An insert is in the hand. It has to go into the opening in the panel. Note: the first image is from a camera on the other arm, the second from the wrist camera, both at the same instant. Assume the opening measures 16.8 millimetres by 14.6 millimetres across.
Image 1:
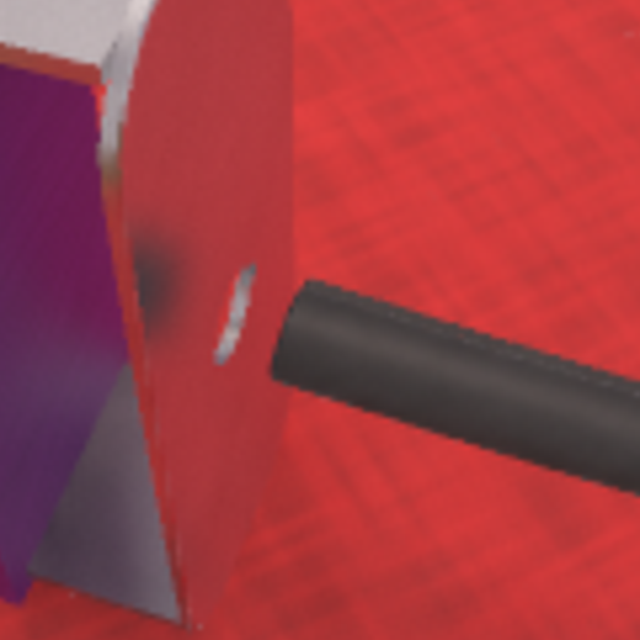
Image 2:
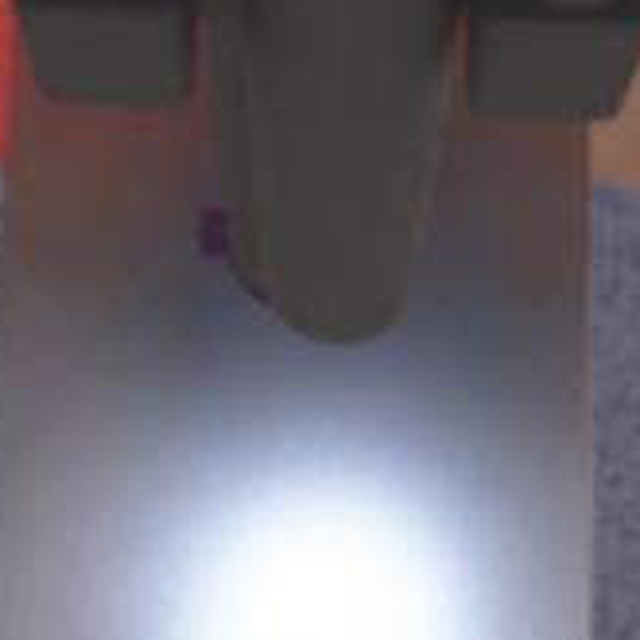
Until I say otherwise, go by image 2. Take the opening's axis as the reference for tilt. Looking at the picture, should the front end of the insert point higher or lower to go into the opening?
higher

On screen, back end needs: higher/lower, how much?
Lower, 6°

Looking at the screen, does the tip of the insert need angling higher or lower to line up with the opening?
Higher

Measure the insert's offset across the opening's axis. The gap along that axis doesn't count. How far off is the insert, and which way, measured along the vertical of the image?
4.7 mm toward the bottom

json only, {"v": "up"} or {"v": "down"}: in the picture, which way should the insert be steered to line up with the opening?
{"v": "up"}

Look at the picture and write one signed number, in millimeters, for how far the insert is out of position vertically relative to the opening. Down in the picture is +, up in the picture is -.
+4.7 mm

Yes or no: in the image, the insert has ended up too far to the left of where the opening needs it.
No
